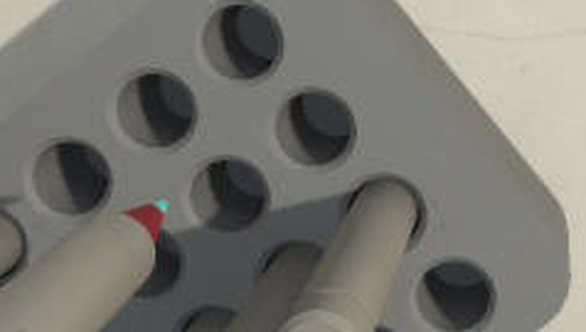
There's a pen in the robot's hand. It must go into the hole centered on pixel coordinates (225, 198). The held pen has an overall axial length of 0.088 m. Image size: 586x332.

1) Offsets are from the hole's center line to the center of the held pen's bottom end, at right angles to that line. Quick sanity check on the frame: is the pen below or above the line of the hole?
Above

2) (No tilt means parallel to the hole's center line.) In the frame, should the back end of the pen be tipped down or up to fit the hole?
up

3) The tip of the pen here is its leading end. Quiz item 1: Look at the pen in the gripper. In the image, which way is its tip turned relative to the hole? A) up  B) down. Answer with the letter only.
A

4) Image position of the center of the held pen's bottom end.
(163, 204)

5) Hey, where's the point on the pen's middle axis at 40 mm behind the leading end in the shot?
(53, 308)

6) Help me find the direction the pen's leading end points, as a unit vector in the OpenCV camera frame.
[-0.01, -0.19, 0.98]

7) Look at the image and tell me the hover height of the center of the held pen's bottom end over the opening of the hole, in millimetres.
32.5 mm

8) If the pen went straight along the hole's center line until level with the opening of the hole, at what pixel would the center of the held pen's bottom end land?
(221, 153)
